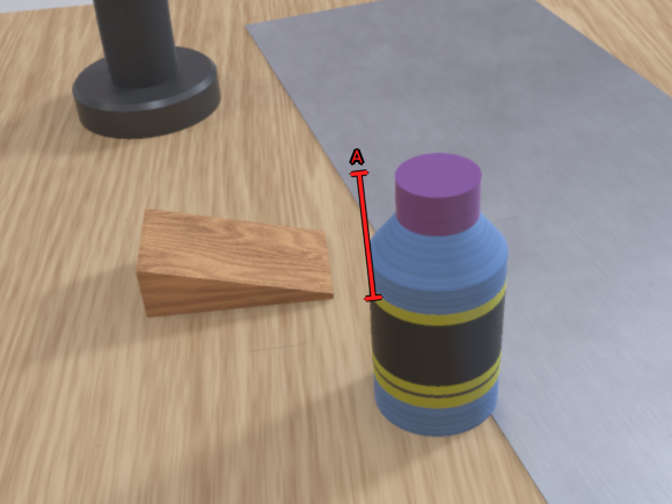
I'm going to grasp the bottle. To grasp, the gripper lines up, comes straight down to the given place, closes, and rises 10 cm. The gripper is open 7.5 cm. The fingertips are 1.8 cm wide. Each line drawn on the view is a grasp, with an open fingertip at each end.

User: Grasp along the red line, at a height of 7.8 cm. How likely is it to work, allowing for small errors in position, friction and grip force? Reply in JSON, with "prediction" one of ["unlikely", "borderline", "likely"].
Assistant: {"prediction": "unlikely"}
